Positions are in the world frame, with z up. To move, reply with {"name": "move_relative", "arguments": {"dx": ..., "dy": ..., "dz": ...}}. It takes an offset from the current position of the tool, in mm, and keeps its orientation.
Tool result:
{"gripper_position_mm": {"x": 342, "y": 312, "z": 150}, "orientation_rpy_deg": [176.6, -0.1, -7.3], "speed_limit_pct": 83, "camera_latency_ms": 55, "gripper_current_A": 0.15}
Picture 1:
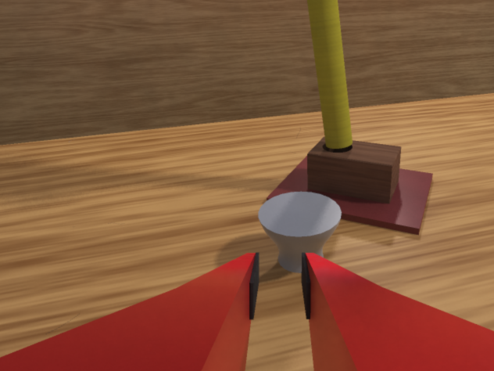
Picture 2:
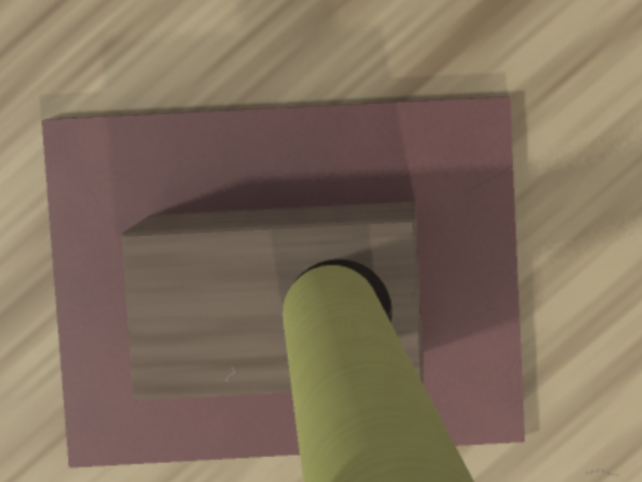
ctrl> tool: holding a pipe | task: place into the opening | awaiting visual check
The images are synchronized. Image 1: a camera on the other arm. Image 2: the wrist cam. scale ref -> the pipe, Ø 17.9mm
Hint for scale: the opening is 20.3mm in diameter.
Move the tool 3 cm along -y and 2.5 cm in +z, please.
{"name": "move_relative", "arguments": {"dx": 0, "dy": -30, "dz": 25}}
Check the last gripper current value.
0.15 A
